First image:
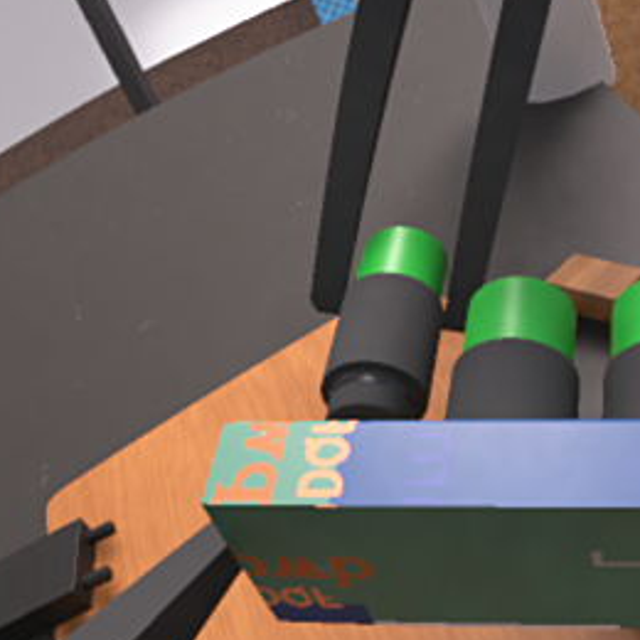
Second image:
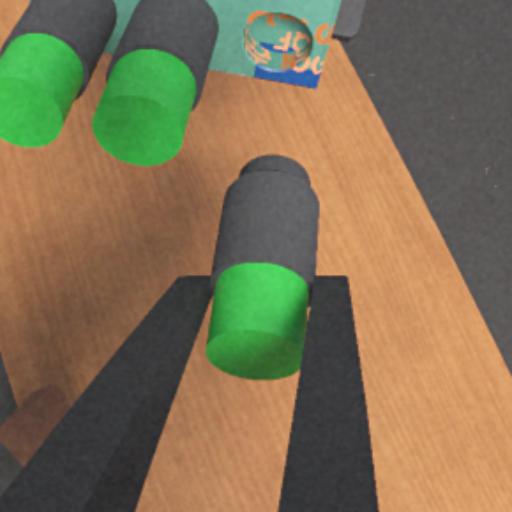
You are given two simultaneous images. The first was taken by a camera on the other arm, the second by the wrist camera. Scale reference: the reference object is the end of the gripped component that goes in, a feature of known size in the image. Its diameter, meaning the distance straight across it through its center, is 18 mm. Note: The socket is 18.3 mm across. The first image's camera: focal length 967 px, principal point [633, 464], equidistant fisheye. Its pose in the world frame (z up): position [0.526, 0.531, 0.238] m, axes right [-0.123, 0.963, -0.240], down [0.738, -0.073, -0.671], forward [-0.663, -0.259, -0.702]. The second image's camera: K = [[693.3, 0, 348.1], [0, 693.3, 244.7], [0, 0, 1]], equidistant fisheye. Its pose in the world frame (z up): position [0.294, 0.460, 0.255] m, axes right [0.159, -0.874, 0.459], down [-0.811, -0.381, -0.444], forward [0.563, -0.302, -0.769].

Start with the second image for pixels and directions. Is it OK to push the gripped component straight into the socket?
Not yet. Shift the gripped component 4 mm left and 20 mm closer to the camera. Then guide it straight in.
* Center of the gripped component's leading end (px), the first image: [367, 430]
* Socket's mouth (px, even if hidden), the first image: [343, 500]
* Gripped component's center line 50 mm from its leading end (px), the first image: [404, 261]
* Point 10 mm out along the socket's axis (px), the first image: [353, 452]
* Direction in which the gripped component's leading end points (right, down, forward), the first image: [0.00, 0.81, -0.58]
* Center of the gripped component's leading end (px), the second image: [274, 179]
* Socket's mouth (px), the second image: [277, 43]
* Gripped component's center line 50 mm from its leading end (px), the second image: [255, 353]
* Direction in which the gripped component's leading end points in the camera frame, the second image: [0.01, -0.77, 0.64]
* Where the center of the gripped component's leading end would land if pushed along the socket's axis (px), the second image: [284, 103]
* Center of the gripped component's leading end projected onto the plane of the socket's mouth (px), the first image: [342, 559]
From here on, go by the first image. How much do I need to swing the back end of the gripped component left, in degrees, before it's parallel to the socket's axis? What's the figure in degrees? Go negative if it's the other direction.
0
